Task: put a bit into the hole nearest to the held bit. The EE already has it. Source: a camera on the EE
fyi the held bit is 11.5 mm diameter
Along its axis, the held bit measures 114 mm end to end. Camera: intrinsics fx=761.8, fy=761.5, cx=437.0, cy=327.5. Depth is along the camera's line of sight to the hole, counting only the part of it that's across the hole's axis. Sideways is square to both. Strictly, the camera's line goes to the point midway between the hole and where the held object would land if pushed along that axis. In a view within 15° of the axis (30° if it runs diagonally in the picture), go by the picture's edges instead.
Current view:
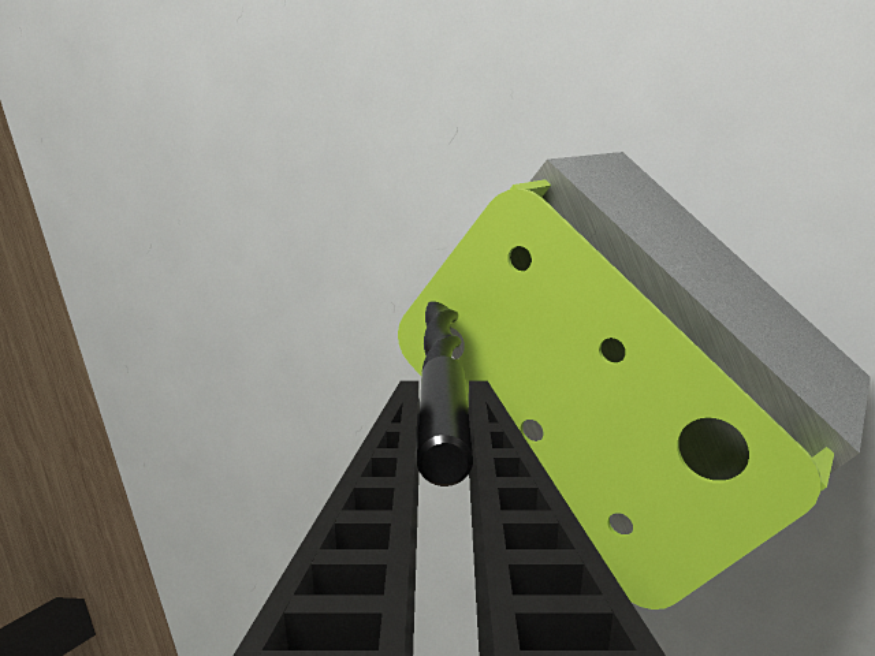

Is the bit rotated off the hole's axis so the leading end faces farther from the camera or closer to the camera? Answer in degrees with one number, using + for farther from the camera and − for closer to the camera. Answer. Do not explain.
+27

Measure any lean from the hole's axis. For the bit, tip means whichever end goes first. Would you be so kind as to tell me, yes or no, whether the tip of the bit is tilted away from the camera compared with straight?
Yes

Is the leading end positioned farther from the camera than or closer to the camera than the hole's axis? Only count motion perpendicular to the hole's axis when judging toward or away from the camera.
Closer

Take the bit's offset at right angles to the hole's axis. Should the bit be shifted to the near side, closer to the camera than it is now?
No

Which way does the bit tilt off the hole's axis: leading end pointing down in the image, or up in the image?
Up

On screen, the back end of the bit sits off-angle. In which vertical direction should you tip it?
Up

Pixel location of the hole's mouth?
[449, 343]

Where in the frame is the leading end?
[441, 311]

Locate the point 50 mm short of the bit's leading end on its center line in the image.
[442, 359]

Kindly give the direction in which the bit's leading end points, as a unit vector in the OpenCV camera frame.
[0.00, -0.29, 0.96]

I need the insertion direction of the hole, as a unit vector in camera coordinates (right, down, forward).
[0.51, -0.22, 0.83]

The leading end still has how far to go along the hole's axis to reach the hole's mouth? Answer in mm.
6 mm

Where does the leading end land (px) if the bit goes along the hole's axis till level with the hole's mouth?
[450, 308]
